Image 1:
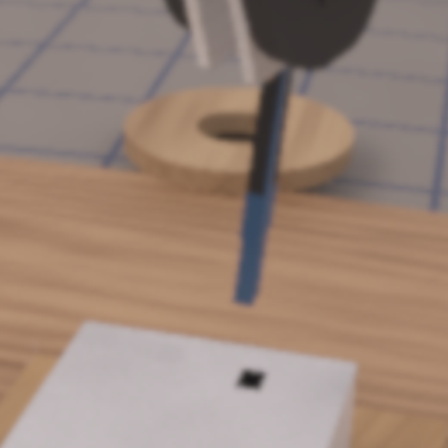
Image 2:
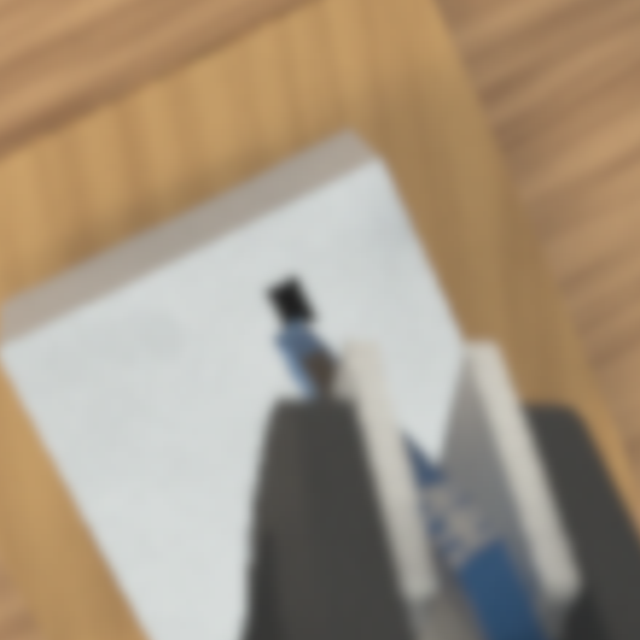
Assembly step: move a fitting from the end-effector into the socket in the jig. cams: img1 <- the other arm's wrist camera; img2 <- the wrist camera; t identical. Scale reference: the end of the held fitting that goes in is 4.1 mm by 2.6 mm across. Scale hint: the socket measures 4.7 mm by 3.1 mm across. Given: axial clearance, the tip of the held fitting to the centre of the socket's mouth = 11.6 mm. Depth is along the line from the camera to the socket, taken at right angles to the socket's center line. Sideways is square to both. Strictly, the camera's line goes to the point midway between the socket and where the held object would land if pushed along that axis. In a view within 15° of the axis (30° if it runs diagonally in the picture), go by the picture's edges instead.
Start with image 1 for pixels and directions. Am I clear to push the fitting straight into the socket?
No. Swing the fitting's back end 5 degrees to the left and 4 degrees nearer to the camera, pivoting on its tip. Move the fitting 1.2 mm to the right and 0.6 mm nearer to the camera. Then push it straight in.
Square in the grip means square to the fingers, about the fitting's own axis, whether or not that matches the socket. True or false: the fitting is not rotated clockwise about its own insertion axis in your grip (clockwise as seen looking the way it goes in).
True
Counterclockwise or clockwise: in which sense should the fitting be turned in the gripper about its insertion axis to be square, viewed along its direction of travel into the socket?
Clockwise
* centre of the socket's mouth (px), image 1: (251,379)
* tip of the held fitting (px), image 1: (245,299)
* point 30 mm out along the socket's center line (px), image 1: (261,169)
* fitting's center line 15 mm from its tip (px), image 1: (261,190)
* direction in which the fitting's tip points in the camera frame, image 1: [-0.10, 0.84, 0.53]
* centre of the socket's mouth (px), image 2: (291,305)
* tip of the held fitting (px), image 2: (295,349)
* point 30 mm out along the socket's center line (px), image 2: (348,425)
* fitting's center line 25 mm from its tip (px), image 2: (357,426)
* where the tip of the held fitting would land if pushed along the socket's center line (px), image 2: (277,308)
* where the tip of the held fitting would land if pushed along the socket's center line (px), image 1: (242,376)
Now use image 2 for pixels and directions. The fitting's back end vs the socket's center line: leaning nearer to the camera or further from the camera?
nearer
